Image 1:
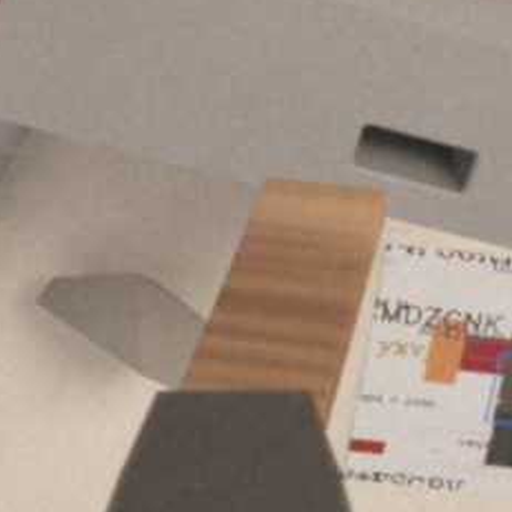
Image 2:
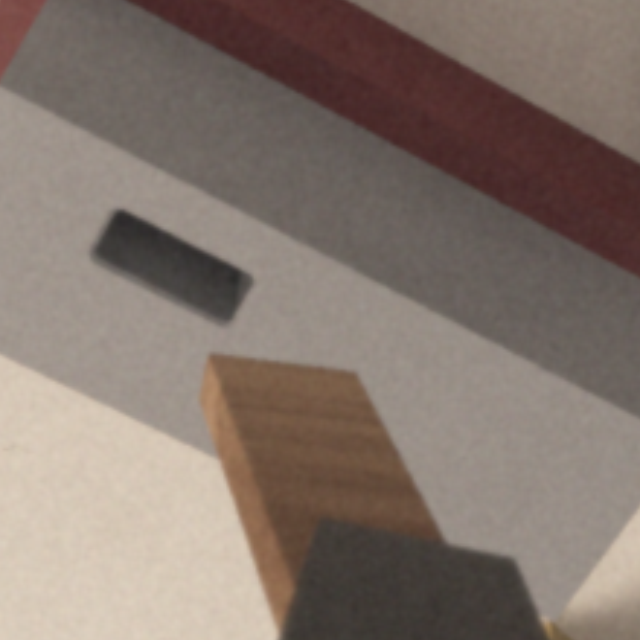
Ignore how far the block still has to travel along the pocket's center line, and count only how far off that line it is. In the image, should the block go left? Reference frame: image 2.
Yes

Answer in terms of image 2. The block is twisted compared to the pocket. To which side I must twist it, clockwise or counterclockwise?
Clockwise

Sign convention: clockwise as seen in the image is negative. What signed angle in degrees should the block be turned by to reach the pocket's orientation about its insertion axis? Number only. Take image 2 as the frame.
-16

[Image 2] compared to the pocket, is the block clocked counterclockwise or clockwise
counterclockwise

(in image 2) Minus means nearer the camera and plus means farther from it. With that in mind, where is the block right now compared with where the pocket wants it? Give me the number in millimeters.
+2 mm

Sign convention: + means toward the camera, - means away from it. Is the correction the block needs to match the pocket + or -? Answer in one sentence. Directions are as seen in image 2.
The correction is +.

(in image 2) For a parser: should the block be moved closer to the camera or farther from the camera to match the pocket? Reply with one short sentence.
It should be moved closer to the camera.

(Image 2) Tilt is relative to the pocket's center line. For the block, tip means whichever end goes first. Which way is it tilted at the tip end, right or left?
left

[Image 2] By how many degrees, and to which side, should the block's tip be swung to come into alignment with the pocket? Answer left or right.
13 degrees, right

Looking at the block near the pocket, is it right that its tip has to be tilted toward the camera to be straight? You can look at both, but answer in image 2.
Yes

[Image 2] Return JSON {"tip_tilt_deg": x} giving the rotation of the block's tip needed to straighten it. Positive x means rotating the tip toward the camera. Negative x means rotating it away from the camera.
{"tip_tilt_deg": 7}
